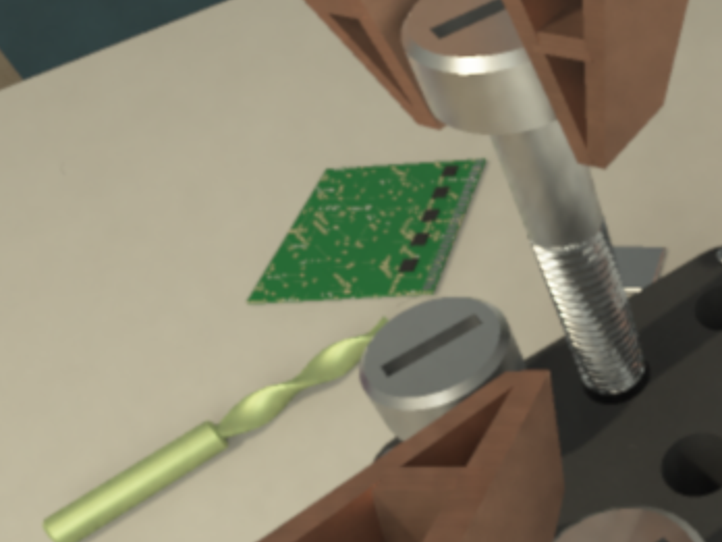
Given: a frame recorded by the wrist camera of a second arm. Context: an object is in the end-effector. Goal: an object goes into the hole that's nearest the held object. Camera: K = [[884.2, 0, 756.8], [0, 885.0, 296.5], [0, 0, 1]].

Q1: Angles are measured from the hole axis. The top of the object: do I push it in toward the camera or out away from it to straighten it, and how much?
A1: Out away from the camera, 5 degrees
